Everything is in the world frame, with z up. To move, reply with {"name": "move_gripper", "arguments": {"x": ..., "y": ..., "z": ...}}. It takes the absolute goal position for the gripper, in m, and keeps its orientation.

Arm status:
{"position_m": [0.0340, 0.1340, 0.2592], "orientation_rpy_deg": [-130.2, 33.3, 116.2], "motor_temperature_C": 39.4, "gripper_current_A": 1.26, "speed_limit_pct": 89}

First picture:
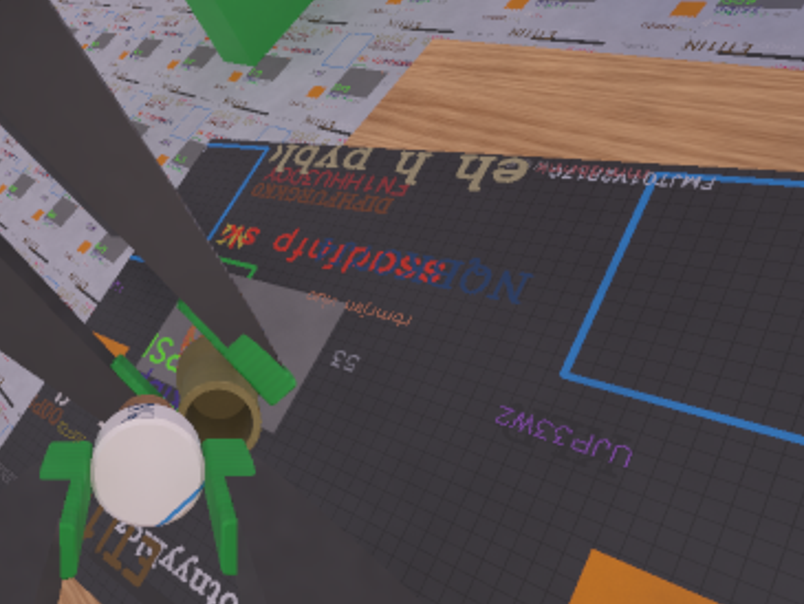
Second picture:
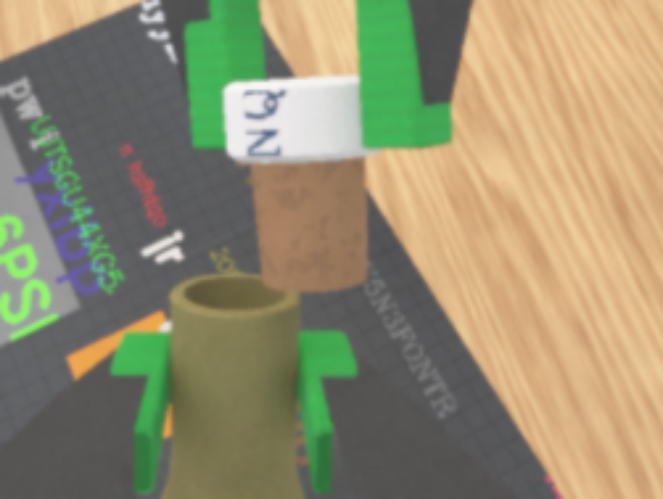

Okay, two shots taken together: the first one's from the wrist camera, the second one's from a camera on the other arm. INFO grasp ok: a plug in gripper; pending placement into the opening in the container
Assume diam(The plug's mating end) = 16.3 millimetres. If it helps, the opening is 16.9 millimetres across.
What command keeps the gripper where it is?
{"name": "move_gripper", "arguments": {"x": 0.0340, "y": 0.1340, "z": 0.2592}}
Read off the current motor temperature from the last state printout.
39.4 C
